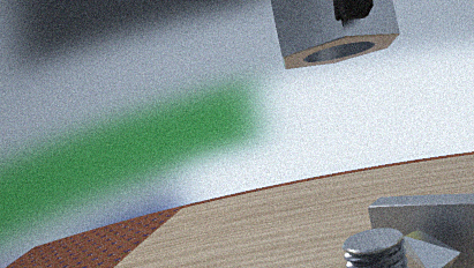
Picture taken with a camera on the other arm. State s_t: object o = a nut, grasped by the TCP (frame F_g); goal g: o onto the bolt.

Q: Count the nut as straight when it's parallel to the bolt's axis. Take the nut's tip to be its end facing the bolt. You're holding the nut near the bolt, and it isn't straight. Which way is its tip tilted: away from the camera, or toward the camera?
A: toward

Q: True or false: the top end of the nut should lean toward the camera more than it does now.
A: True

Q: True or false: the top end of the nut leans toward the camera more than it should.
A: False

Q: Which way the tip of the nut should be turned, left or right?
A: It should be turned to the left.
